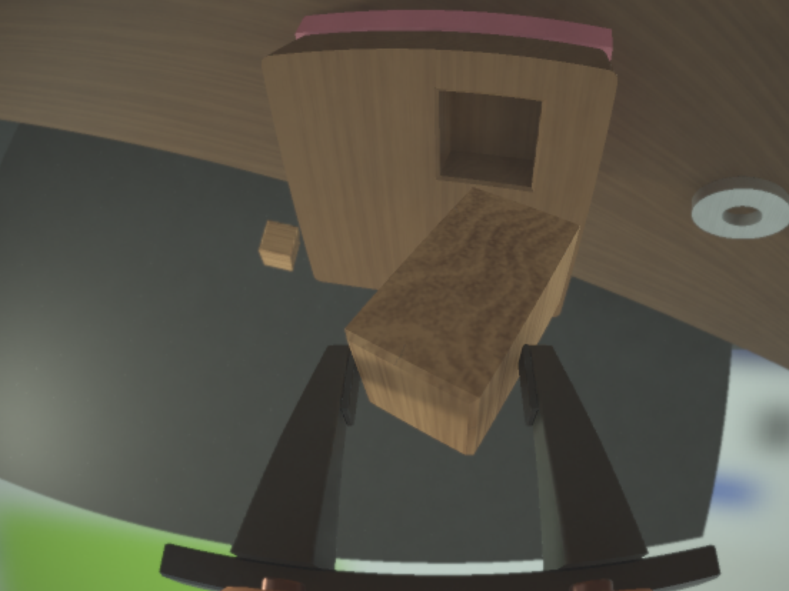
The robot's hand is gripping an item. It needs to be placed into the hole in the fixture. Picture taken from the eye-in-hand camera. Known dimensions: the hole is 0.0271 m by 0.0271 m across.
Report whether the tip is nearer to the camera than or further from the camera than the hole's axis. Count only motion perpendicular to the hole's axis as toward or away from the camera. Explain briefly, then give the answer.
Tip at [521, 244], hole at [487, 141]
Gap along the axis ≈ 23.7 mm
Pushed straight in, it lands at [527, 194]
Its miss has a component of 43.5 px further from the camera
Scale that way ≈ 3.03 px/mm
Offset = 43.5 / 3.03 = 14.4 mm
Answer: further
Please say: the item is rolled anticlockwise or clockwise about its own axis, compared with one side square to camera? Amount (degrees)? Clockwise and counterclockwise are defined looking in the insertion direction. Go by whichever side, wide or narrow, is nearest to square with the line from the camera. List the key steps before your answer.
Across its tip, its midline runs from [478, 228] to [566, 262]
Square to the camera, that would run from [480, 217] to [561, 272]
So it's rolled about 19° anticlockwise
Answer: 19° anticlockwise
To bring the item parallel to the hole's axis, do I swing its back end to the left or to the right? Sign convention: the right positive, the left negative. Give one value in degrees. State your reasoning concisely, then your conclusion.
Tip at [521, 244]
30 mm back along its center line: [462, 329]
If it were straight, that would be at [508, 337]
The difference has a component of 46.1 px to the left
At about 4.86 px/mm, that's 46.1 / 4.86 = 9.5 mm
Its back end leans asin(9.5 / 30) = 18° that way, so its tip points to the right
Answer: 18
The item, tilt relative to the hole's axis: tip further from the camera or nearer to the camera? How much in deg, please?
5° nearer
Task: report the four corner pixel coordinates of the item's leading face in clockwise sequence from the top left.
[479, 190], [575, 224], [557, 294], [476, 261]
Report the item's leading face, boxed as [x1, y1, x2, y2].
[476, 190, 575, 294]
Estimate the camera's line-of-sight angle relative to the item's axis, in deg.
46
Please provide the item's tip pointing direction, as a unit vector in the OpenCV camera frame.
[0.51, -0.70, 0.49]
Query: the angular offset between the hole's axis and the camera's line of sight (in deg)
27
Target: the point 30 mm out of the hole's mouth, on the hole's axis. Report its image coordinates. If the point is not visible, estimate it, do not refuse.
[469, 200]
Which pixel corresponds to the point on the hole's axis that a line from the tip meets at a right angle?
[473, 185]
